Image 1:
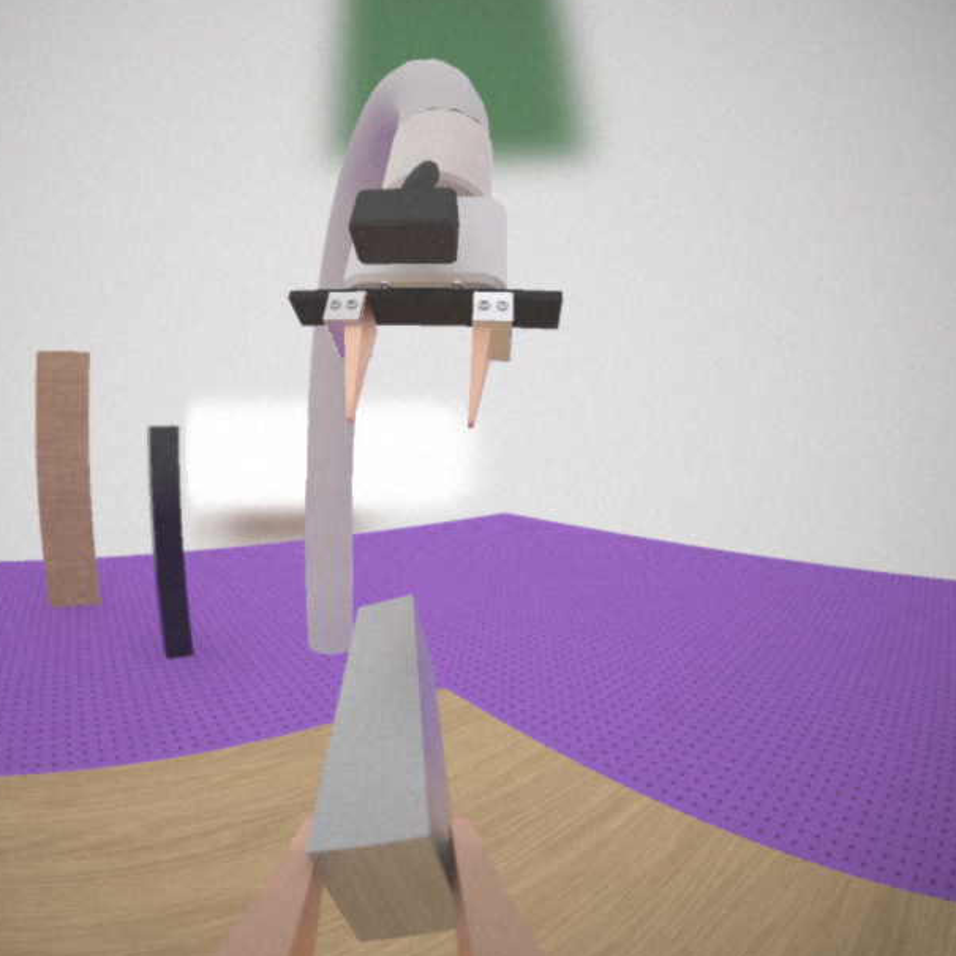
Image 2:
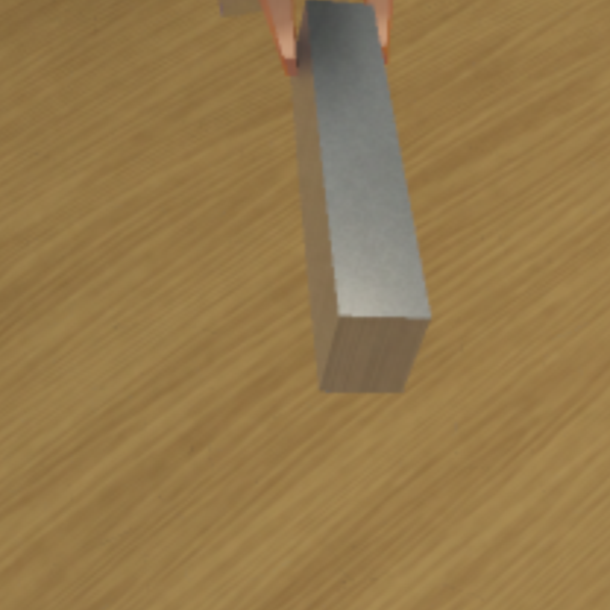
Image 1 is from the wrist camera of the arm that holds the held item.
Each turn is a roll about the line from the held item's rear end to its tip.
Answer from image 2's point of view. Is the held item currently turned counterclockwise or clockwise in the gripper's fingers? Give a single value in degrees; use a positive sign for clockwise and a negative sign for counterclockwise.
+15
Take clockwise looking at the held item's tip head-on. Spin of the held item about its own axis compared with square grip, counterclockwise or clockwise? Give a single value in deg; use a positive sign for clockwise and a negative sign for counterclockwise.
+15
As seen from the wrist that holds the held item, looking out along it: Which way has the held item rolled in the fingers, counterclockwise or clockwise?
Counterclockwise
